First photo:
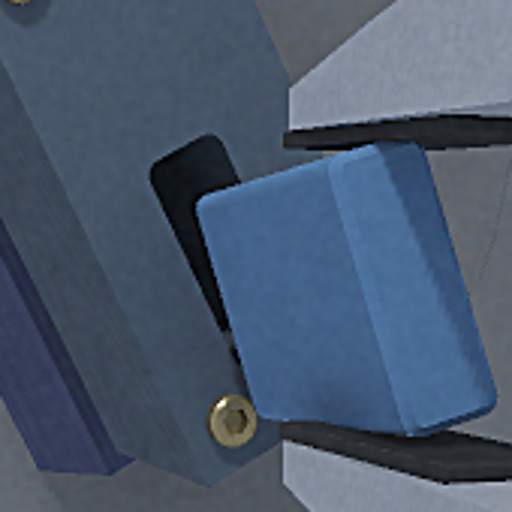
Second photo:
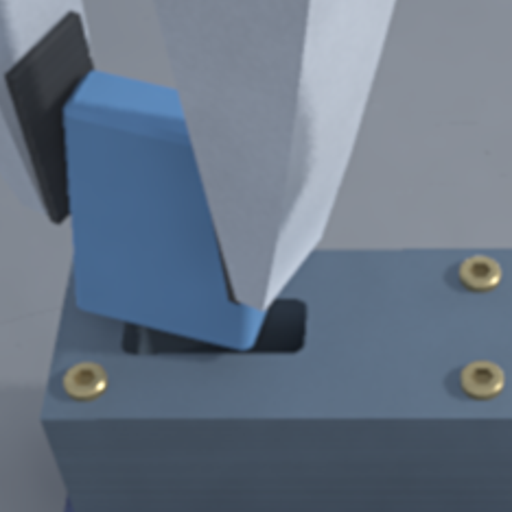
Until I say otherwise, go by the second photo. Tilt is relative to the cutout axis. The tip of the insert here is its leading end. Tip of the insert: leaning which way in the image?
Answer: Left

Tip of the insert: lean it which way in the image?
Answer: Right

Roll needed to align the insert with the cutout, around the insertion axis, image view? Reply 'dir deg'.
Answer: ccw 12

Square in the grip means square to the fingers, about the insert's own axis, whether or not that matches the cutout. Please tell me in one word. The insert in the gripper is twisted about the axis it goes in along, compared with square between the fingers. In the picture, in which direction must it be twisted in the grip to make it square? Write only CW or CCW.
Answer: CW

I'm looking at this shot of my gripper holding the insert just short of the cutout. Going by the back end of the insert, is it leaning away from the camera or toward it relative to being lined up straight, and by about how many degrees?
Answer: Away from the camera, 2°

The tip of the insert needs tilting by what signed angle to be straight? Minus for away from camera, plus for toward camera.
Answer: -2°

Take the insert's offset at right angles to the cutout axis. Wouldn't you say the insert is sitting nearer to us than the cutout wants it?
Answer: No

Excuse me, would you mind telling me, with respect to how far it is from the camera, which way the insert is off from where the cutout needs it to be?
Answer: Too far from the camera

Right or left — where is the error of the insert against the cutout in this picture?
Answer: Left

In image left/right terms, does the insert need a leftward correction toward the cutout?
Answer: No

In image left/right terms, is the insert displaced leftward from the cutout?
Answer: Yes
